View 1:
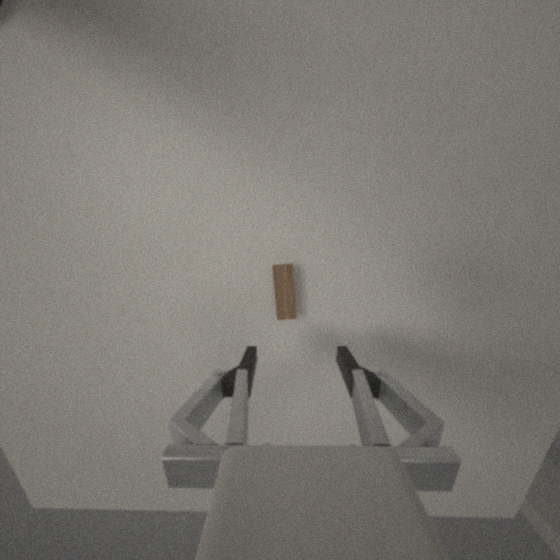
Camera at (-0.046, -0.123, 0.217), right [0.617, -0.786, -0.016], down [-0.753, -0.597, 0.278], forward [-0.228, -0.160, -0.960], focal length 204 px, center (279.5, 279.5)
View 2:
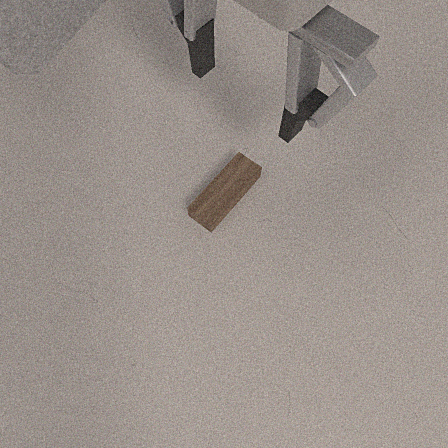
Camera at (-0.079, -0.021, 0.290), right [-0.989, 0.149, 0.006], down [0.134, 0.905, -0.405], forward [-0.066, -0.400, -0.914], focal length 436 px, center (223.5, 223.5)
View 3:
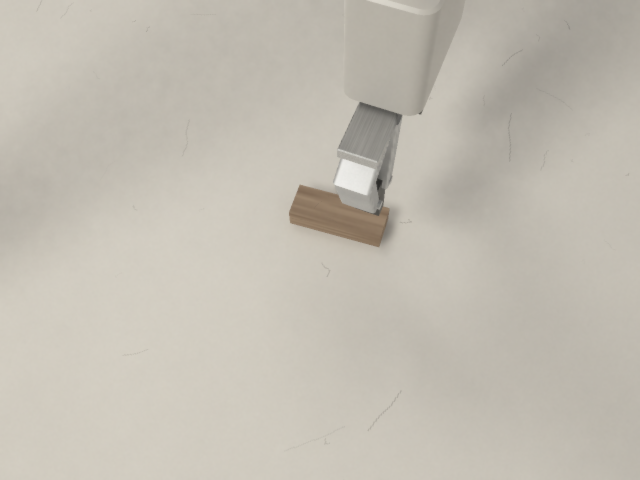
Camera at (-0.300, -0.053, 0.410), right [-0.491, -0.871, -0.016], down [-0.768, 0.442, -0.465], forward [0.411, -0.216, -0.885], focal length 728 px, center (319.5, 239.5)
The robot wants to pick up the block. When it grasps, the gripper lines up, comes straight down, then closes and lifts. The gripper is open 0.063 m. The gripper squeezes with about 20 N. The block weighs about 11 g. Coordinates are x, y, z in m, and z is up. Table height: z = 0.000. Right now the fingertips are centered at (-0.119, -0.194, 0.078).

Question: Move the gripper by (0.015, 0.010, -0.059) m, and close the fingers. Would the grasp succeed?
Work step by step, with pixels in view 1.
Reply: Open fingertips: (265, 303) and (325, 303)
Their height above the table: 0.018 m
Way in: clear.
Between the pads: nothing. They close 0.004 m short of it.
Answer: No.
